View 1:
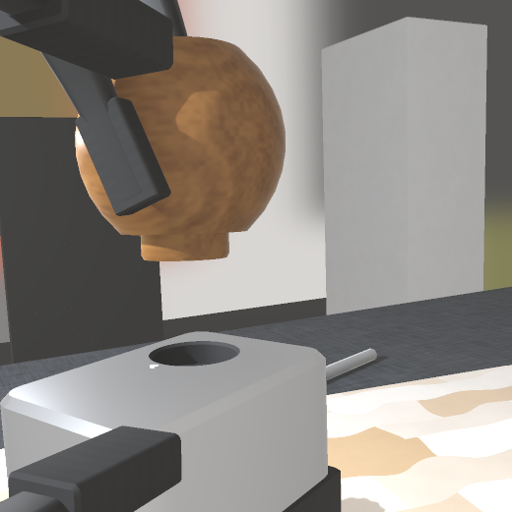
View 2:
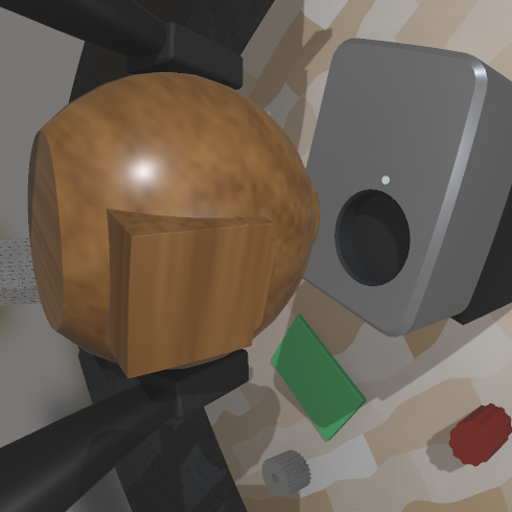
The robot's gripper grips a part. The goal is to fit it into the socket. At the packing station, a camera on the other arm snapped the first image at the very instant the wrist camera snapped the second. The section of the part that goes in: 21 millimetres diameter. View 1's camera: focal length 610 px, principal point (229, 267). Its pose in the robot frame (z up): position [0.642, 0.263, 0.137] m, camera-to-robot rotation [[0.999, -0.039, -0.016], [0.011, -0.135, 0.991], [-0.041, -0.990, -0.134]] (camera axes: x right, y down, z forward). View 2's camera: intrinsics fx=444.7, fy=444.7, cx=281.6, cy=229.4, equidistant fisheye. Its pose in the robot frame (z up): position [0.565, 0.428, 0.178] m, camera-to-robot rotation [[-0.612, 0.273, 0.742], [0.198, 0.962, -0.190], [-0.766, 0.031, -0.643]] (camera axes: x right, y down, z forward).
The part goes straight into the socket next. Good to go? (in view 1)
No. Swing the part's rear end 3° to the near side, pivoting on its leading end. Move the part 0.0010 m right and 0.0064 m to the far side. Then slide it straight in.
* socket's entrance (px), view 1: (194, 352)
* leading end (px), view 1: (185, 258)
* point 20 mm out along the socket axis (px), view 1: (190, 275)
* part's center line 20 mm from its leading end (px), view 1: (182, 173)
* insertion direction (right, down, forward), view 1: [0.04, 0.99, 0.13]
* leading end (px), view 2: (285, 211)
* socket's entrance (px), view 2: (369, 237)
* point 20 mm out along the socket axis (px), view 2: (309, 242)
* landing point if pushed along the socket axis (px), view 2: (364, 211)
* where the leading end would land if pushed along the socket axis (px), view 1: (190, 360)

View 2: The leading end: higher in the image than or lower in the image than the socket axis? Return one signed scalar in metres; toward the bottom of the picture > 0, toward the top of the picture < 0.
-0.0064

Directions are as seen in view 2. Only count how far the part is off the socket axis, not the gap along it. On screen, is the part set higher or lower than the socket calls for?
higher
